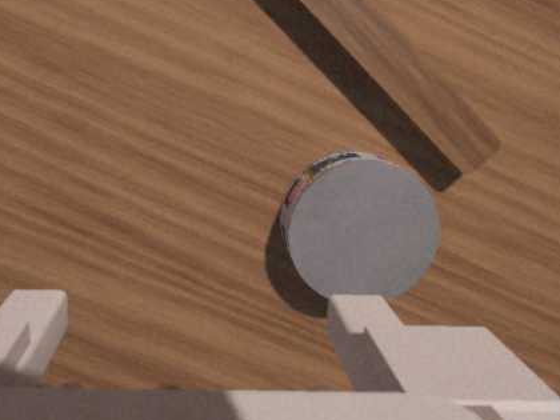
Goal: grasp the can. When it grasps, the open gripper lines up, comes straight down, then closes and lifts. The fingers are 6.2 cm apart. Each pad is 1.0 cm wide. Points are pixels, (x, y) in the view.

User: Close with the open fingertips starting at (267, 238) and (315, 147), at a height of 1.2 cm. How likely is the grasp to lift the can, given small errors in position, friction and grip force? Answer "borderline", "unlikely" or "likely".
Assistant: unlikely
